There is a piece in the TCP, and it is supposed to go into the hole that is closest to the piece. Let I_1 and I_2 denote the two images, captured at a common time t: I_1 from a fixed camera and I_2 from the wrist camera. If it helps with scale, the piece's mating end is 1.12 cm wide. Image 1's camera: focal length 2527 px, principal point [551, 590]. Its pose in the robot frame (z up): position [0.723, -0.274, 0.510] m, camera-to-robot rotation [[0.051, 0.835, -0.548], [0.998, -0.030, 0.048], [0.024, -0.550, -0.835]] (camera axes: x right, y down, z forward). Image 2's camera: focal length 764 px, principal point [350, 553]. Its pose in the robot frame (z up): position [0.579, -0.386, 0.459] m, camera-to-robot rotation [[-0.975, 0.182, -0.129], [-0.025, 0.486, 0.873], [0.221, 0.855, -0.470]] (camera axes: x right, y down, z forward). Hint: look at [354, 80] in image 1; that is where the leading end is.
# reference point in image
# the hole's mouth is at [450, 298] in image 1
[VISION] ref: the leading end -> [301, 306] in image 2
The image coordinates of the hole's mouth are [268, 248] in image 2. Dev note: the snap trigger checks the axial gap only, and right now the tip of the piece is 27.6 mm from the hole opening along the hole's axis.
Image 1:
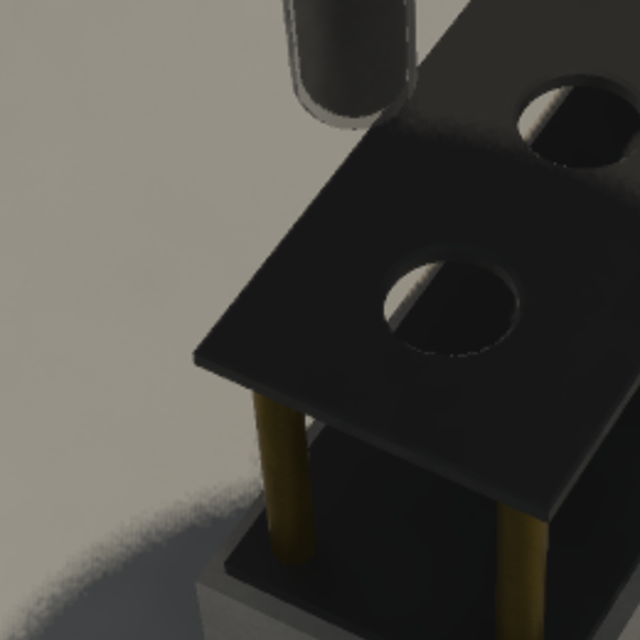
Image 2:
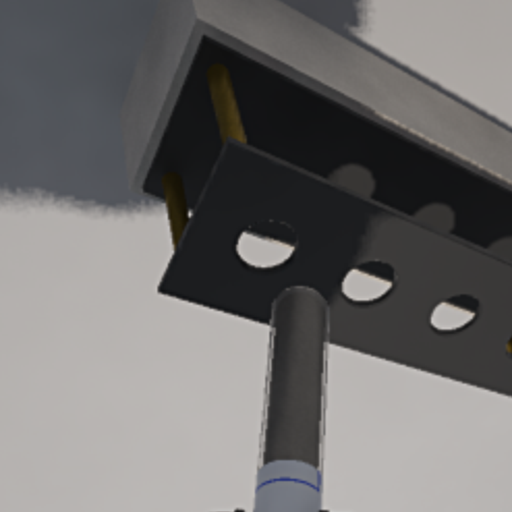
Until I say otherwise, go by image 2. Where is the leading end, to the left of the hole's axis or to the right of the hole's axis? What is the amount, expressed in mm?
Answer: right, 3.6 mm

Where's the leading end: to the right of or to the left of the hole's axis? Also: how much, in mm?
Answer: right, 3.6 mm

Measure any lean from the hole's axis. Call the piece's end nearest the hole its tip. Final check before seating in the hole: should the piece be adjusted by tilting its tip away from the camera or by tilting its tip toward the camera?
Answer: It should be adjusted by tilting its tip 2° toward the camera.

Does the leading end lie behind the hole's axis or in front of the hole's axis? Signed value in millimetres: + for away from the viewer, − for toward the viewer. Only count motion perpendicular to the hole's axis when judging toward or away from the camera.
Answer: -7.8

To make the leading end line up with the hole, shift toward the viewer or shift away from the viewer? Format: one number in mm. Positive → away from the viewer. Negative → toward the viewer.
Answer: 7.8

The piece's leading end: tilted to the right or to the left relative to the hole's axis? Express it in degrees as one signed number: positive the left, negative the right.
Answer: -14
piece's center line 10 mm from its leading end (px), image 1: [350, 18]
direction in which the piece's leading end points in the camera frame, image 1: [-0.04, 0.34, 0.94]
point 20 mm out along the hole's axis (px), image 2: [284, 313]
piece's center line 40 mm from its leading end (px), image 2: [290, 477]
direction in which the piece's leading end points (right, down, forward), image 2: [0.02, -0.87, 0.49]
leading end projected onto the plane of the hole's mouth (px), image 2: [276, 214]
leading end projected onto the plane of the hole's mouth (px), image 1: [366, 282]

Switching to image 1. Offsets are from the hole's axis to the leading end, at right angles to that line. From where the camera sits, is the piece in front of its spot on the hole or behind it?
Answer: behind

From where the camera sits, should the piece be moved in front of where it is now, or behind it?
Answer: in front
